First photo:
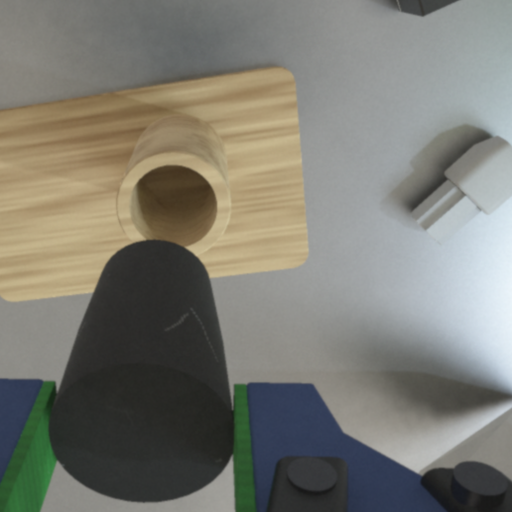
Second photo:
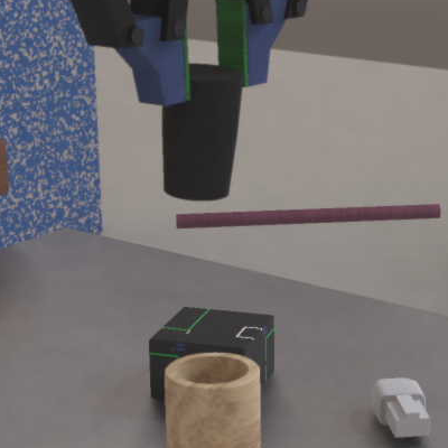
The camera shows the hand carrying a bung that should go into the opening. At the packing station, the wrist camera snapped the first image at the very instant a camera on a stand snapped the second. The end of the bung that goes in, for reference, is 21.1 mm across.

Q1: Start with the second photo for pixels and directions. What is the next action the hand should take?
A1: Swing the bung's back end 4° left and 2° away from the camera, pivoting on its tip. Shift the bung 3.5 mm right and 2.9 mm toward the camera. Then push it straight in.
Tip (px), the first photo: [155, 289]
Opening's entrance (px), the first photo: [173, 207]
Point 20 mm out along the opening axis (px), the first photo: [168, 238]
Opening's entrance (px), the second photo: [212, 369]
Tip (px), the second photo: [196, 191]
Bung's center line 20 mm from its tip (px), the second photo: [200, 122]
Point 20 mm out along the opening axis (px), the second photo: [211, 305]
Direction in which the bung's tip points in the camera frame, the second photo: [-0.08, 0.94, 0.33]
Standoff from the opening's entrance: 53.5 mm
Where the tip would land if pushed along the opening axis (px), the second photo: [200, 366]
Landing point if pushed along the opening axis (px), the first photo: [171, 189]

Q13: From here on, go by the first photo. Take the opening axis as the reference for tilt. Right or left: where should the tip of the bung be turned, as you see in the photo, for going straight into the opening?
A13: right

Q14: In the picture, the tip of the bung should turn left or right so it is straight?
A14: right
